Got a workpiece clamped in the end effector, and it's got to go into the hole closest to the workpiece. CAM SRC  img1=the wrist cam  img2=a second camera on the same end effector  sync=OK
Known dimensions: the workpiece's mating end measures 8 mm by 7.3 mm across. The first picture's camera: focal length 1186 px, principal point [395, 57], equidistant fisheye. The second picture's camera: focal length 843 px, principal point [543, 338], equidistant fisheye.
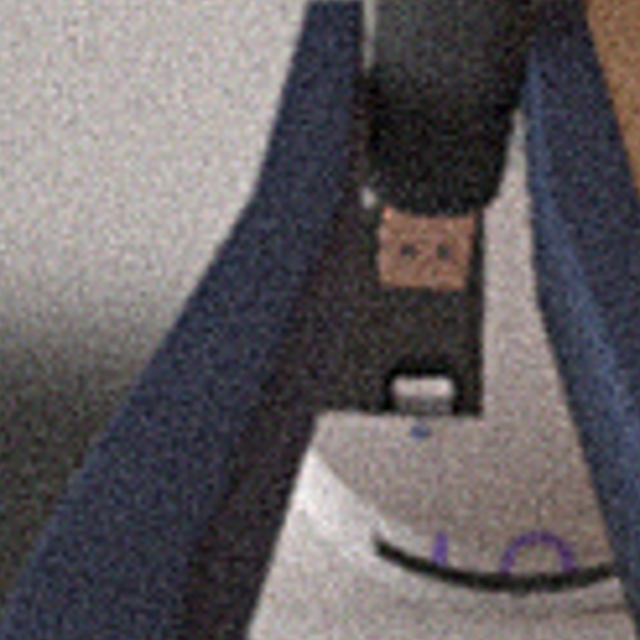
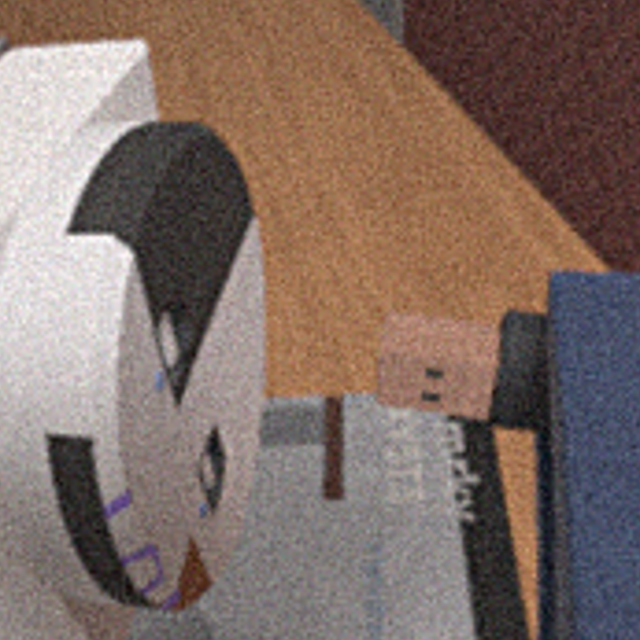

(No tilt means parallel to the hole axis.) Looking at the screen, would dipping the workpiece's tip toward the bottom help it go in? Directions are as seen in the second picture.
Yes

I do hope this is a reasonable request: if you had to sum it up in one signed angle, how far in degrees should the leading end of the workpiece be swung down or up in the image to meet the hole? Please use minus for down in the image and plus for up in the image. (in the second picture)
-5°

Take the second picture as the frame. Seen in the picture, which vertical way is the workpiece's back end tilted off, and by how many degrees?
Down, 5°

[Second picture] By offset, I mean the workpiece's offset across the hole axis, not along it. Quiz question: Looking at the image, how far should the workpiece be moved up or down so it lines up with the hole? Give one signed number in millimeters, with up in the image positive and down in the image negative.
+1 mm

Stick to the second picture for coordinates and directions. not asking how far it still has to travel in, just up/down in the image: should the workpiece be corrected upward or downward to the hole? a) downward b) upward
b

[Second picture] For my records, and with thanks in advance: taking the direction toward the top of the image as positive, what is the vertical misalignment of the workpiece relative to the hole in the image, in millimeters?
-1 mm
